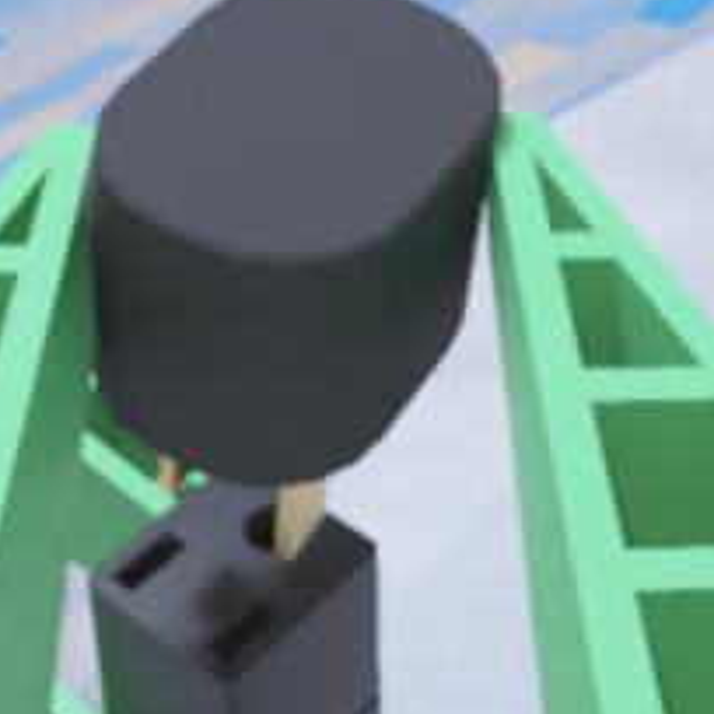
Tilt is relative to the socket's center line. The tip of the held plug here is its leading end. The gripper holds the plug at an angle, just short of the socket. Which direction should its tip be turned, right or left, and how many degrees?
Right, 5 degrees

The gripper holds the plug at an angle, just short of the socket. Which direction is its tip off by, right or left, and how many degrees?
Left, 5 degrees

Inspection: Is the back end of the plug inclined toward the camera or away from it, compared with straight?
The back end is inclined 6° toward the camera.

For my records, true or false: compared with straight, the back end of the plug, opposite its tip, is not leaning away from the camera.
True

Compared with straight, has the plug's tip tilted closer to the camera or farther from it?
Farther from the camera.

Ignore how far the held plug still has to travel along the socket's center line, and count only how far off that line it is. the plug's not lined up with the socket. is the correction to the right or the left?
to the left

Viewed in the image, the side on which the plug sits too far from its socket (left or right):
Right

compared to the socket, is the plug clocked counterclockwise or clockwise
counterclockwise

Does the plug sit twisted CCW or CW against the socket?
It sits twisted 11° CCW.

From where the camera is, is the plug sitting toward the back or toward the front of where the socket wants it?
back

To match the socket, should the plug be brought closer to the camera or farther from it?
Closer
